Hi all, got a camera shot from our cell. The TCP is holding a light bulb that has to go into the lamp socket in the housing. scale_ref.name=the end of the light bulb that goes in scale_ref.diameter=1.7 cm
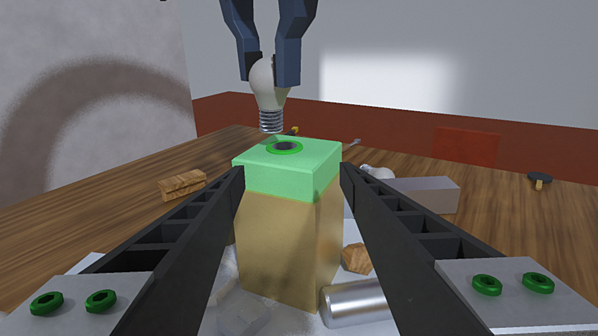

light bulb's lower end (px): (271,129)
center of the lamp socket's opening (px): (284,145)
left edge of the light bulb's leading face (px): (260,129)
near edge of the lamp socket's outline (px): (284,150)
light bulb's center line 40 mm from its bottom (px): (270,72)
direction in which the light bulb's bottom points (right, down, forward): [-0.03, 0.91, 0.42]
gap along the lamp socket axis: 12 mm
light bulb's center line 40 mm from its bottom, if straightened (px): (267,71)
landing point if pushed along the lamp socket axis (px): (272,146)
